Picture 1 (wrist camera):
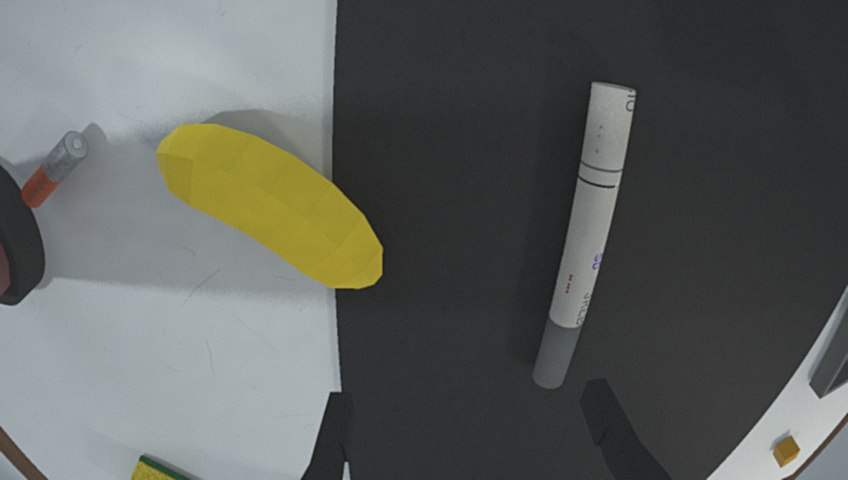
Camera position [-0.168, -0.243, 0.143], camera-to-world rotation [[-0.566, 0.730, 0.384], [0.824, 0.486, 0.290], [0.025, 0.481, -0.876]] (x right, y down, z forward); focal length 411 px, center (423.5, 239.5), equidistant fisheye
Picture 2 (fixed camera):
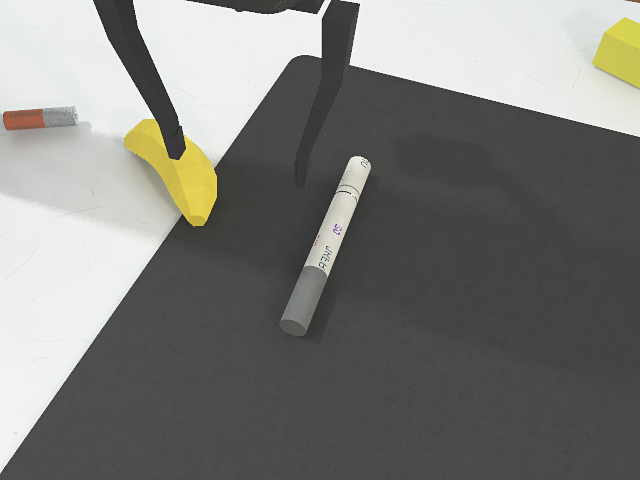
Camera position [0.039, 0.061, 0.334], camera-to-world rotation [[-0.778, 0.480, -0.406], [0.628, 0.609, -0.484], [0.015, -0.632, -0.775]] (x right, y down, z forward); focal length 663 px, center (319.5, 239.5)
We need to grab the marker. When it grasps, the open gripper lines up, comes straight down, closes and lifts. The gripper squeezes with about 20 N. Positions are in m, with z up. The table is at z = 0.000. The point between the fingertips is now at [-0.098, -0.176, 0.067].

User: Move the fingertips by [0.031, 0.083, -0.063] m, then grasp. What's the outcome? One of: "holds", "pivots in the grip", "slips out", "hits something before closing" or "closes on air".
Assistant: closes on air

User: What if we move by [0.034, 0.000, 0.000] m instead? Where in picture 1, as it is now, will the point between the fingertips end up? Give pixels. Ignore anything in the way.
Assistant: [409, 452]

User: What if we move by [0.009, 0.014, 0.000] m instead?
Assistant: [489, 428]

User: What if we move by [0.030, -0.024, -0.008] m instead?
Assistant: [351, 405]

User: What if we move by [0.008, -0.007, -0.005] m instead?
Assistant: [436, 393]
